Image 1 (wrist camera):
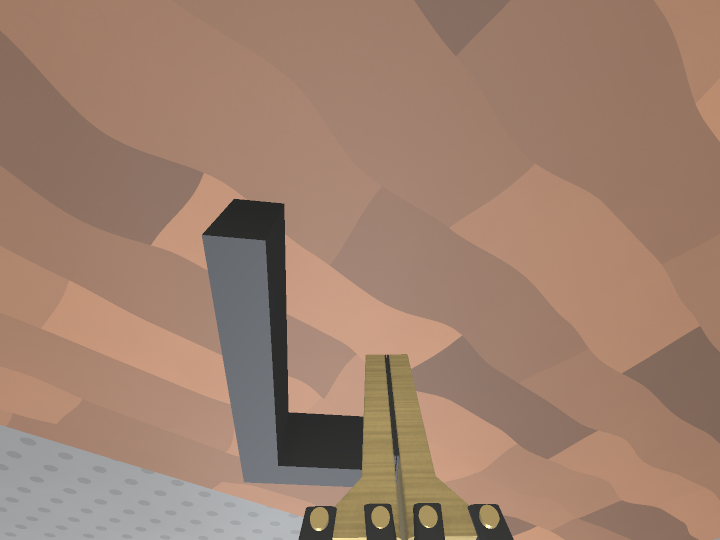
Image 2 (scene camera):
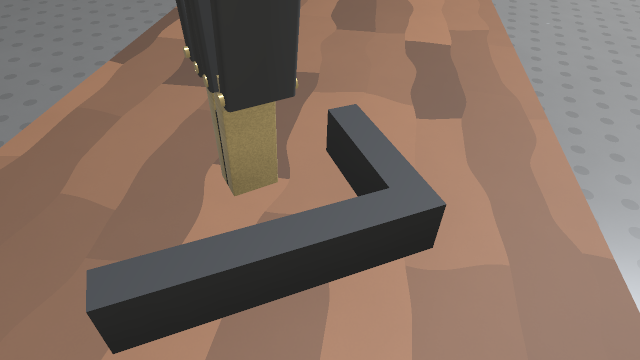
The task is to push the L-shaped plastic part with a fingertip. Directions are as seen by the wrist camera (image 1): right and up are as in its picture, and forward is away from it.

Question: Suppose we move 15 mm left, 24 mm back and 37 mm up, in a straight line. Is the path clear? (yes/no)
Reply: yes

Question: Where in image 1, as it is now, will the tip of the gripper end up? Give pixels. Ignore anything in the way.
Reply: (347, 284)

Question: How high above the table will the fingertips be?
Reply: 12 mm
